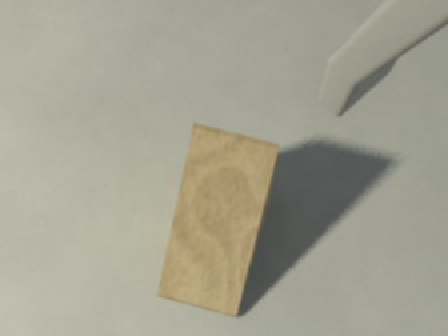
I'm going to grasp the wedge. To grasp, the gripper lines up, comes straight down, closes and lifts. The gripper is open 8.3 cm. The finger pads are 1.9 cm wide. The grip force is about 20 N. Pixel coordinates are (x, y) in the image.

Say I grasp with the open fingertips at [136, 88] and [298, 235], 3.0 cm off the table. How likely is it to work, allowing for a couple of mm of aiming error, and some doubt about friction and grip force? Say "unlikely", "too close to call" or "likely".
too close to call
